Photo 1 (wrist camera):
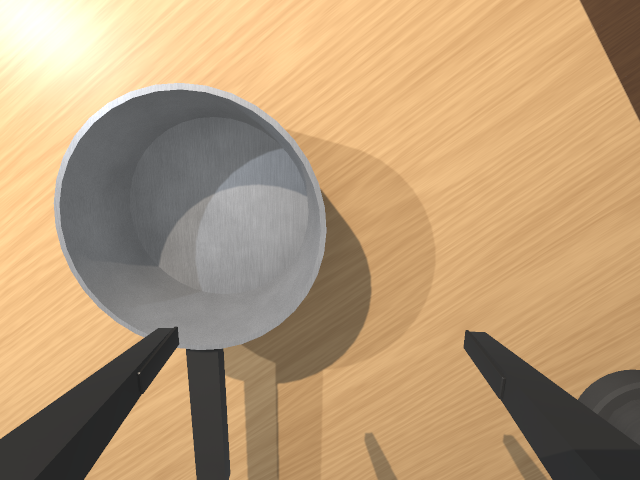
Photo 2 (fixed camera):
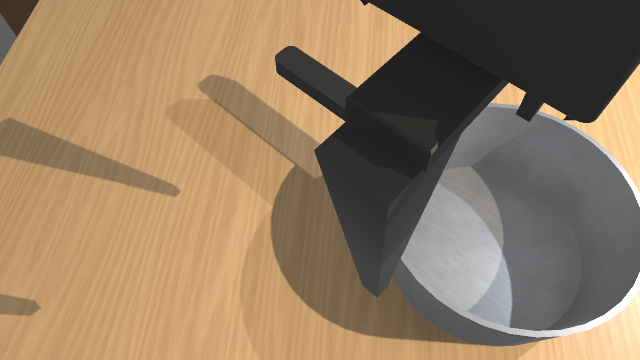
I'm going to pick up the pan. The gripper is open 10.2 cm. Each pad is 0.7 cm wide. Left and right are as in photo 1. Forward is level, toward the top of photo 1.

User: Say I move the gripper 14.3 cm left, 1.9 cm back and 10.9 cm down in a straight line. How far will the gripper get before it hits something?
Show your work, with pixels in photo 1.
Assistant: Path of the gripper's tip: (321, 337) to (105, 279)
Height above the table: 17.2 cm to 6.2 cm
Nothing is in the way.
Answer: All the way
